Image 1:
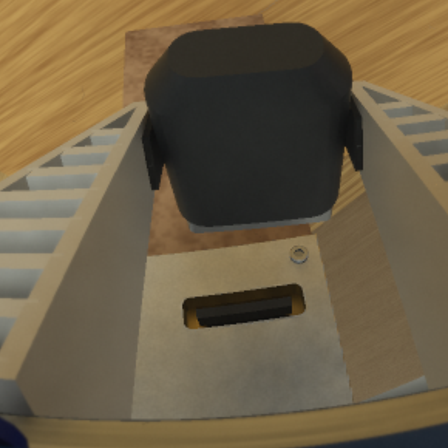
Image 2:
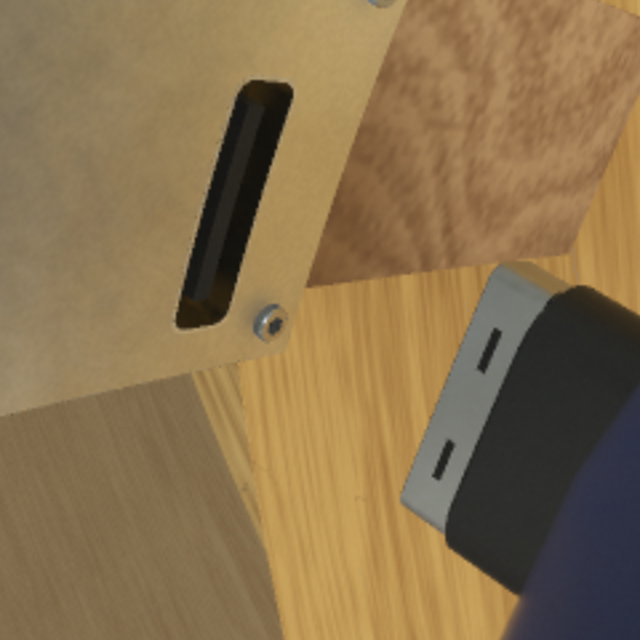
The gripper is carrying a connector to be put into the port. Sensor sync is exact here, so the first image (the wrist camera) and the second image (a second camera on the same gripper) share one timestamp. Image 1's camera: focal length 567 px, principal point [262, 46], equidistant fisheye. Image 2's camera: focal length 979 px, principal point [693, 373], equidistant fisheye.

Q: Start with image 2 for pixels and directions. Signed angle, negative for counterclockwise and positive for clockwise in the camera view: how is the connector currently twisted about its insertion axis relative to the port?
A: 3.3°
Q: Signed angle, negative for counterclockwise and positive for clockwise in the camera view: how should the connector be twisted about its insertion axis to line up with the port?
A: -3.3°
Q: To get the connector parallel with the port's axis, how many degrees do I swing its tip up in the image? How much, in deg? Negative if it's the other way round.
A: 0.0
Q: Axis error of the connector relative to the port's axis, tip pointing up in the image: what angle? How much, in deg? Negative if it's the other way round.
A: 0.0
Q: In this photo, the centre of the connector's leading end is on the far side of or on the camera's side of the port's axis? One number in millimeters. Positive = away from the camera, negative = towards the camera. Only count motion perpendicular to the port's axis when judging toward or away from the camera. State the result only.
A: 10.8
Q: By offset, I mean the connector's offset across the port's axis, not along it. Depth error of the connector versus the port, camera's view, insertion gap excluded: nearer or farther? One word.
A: farther
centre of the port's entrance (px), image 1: [243, 306]
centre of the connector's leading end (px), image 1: [259, 211]
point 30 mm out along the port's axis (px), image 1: [233, 255]
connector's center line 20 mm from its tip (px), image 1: [254, 155]
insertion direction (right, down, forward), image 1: [0.04, 0.72, 0.69]
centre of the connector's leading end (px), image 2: [462, 384]
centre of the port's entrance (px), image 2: [230, 208]
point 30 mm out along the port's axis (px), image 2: [431, 343]
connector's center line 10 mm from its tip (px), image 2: [538, 434]
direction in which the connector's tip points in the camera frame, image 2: [-0.84, -0.49, 0.24]
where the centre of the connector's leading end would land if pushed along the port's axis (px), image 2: [271, 256]
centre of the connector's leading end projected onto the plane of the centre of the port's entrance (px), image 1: [264, 270]
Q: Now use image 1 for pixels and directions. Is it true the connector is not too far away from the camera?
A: No
